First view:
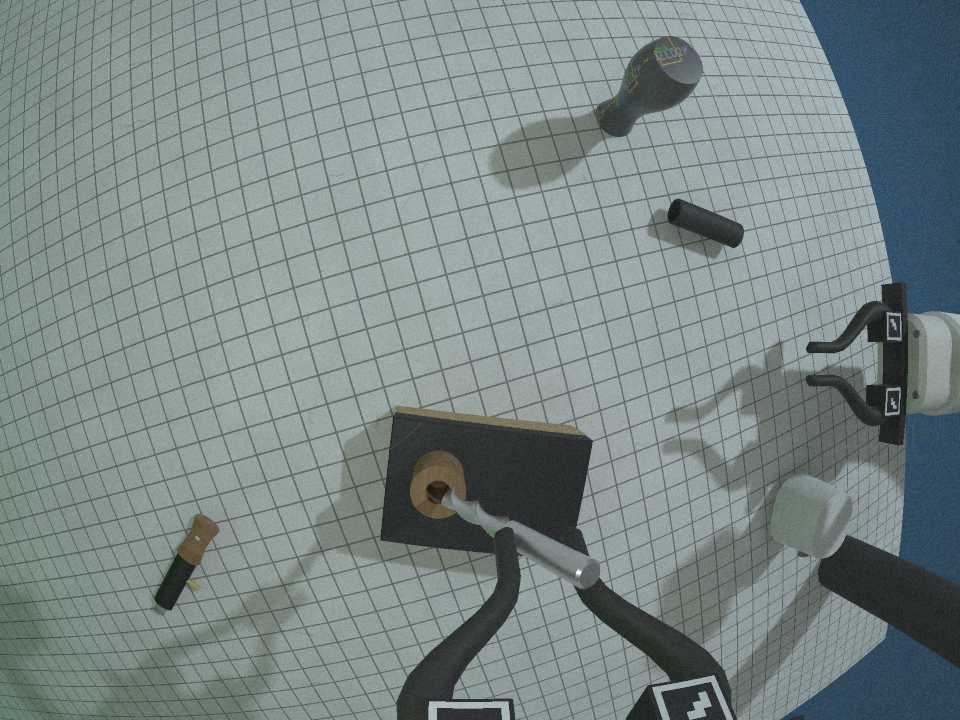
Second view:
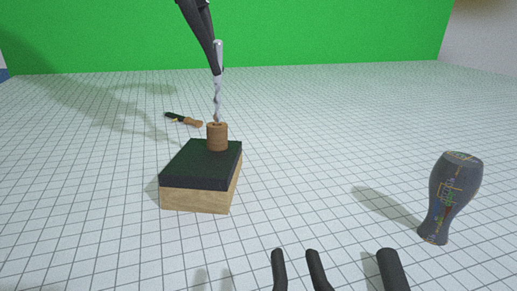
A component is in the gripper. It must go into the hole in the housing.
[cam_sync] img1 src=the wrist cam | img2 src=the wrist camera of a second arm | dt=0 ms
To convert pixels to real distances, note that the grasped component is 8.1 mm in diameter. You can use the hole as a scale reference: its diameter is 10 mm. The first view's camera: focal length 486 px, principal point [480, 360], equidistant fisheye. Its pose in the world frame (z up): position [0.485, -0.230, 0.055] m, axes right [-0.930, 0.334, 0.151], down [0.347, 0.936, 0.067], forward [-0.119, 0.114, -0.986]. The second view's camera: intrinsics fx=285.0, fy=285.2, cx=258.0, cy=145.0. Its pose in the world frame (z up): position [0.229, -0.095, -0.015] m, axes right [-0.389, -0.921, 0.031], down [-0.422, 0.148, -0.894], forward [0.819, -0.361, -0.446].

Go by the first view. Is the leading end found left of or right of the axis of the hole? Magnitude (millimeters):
4.0 mm right
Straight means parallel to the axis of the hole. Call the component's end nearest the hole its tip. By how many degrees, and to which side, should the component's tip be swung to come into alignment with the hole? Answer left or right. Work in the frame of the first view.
23 degrees, right
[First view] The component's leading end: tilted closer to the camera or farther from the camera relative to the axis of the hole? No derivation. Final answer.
farther
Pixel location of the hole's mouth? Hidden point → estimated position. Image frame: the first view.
[438, 492]
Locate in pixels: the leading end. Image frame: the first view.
[448, 496]
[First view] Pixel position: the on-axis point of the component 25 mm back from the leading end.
[477, 514]
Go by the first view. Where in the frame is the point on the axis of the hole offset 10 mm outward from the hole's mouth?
[437, 501]
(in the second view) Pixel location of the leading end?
[216, 120]
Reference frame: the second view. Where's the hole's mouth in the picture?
[216, 124]
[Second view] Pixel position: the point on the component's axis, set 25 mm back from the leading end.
[217, 100]
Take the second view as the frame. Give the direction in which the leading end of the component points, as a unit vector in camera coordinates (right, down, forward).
[-0.12, 0.70, 0.70]
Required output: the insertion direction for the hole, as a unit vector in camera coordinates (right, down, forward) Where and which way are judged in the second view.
[-0.04, 0.93, 0.37]
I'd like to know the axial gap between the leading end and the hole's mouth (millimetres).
5.2
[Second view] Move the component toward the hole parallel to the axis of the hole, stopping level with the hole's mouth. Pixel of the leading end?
[216, 125]
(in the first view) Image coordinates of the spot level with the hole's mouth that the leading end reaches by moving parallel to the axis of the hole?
[448, 492]
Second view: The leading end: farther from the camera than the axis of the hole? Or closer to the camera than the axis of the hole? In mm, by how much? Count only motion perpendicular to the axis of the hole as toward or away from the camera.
4.0 mm closer
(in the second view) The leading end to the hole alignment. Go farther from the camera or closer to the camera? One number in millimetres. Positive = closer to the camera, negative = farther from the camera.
-4.0
